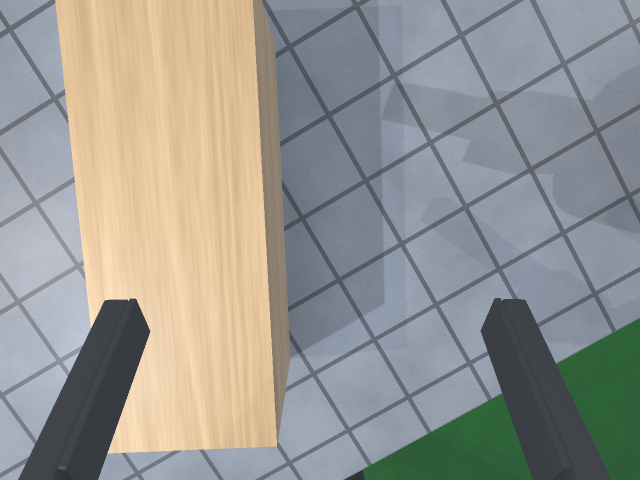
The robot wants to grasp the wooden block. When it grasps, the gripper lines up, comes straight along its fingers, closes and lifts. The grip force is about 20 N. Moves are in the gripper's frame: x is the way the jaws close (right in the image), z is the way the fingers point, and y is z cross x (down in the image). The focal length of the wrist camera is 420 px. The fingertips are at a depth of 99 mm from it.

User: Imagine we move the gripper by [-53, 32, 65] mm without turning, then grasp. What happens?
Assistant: It's held firmly, and lifts cleanly.

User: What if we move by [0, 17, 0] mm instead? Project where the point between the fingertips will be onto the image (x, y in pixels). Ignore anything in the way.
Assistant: [316, 355]

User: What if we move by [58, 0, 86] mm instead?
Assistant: [464, 137]
